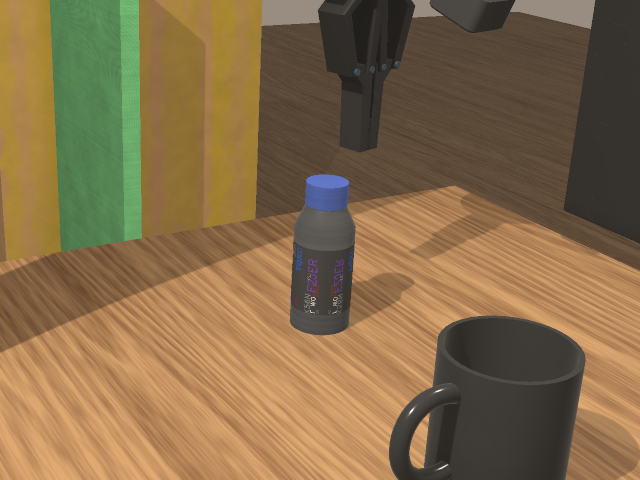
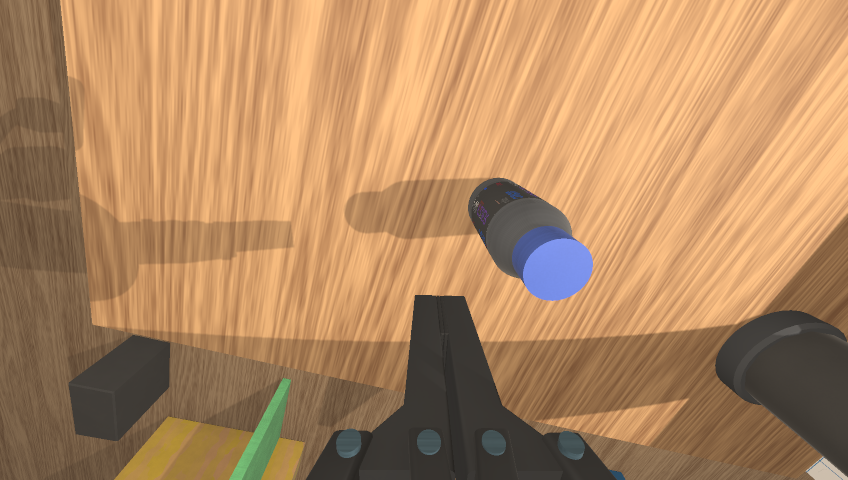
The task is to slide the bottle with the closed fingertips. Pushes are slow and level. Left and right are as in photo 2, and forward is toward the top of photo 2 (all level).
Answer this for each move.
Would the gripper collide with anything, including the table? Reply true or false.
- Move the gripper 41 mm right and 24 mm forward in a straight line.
false
